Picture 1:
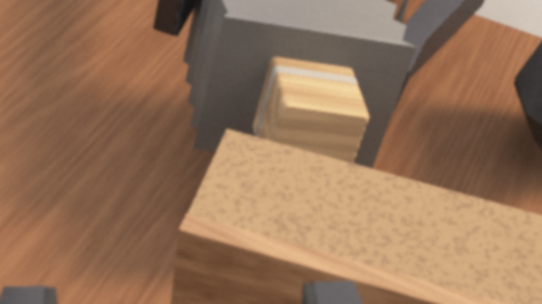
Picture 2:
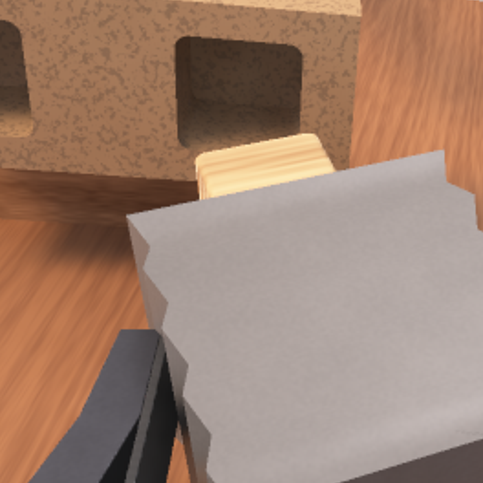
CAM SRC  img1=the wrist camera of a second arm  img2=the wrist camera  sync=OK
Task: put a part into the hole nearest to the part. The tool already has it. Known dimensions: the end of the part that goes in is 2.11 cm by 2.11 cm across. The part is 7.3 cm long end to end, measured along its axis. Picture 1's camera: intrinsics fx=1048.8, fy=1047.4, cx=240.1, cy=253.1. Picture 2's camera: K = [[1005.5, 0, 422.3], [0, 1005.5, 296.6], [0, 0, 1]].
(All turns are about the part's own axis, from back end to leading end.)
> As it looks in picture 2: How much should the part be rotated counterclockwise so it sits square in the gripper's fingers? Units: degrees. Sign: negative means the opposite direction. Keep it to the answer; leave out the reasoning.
2
